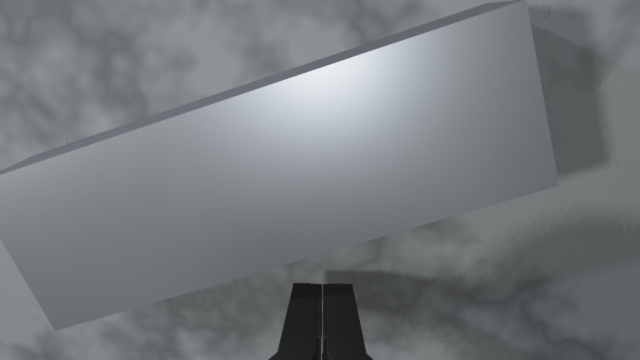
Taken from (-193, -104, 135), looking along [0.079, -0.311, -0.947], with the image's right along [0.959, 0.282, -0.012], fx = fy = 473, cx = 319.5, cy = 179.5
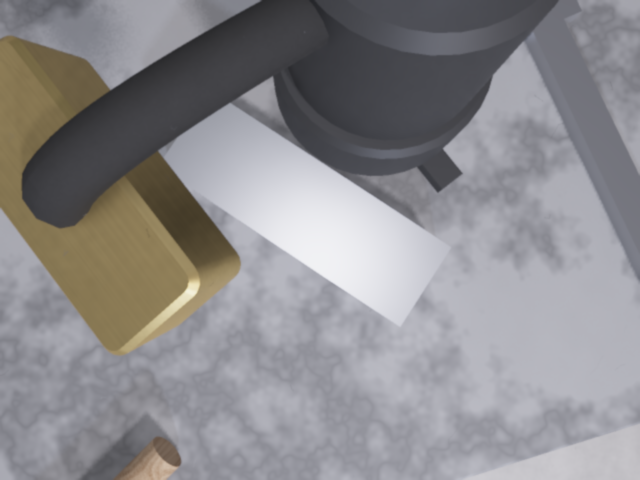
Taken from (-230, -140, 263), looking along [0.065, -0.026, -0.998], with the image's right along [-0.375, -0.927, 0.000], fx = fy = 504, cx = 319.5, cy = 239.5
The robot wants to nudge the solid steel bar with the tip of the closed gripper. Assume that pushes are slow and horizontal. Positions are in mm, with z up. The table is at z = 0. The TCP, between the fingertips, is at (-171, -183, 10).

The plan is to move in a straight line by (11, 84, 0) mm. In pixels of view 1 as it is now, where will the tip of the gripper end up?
(459, 36)

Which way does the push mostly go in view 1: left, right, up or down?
up

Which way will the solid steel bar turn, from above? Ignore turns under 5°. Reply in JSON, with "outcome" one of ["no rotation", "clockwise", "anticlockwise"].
{"outcome": "anticlockwise"}

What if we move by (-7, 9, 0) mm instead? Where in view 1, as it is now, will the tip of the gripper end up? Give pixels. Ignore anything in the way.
(308, 271)
